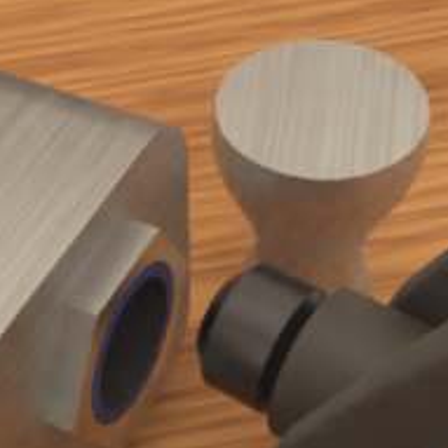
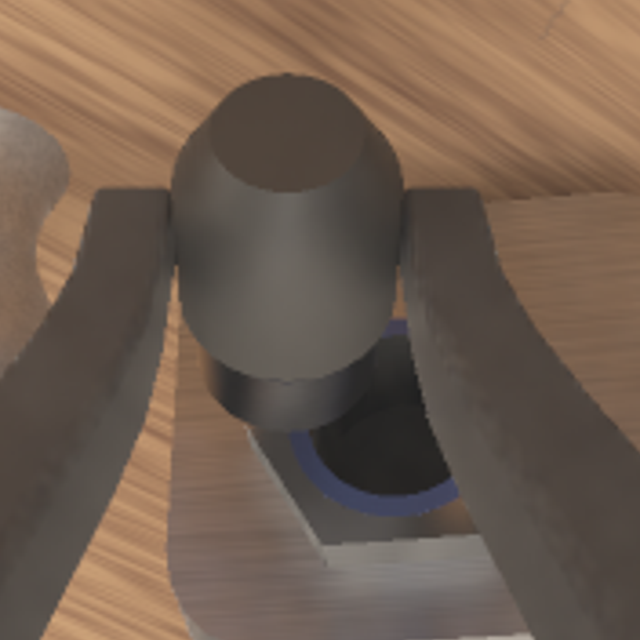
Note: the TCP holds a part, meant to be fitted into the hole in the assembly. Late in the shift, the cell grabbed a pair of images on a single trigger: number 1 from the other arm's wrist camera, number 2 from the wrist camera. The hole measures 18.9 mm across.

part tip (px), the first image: [222, 316]
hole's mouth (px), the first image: [134, 343]
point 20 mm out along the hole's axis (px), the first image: [272, 396]
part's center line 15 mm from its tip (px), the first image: [318, 365]
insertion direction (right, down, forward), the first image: [-0.89, -0.35, 0.31]
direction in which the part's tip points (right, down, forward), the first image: [-0.81, -0.45, 0.37]
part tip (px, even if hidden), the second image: [287, 366]
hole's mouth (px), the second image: [395, 412]
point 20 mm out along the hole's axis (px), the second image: [375, 300]
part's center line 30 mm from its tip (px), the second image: [287, 179]
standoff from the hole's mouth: 8 mm
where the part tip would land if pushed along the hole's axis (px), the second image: [297, 408]
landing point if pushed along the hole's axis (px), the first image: [170, 297]
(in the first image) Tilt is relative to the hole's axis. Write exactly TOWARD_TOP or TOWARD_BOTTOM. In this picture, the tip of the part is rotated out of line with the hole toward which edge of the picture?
TOWARD_TOP
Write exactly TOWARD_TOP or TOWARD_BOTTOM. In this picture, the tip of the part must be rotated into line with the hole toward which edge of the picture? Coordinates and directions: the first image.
TOWARD_BOTTOM
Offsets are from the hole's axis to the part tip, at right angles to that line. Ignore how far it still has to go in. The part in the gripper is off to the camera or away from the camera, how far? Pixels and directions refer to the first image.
Away from the camera, 7 mm.
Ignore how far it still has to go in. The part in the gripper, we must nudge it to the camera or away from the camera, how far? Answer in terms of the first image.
To the camera, 7 mm.
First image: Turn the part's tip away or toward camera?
toward
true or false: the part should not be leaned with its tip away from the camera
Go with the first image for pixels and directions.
true
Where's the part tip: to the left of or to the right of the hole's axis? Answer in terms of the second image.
left
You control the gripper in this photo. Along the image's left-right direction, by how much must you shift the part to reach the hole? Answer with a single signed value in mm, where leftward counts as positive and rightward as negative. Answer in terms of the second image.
-10 mm
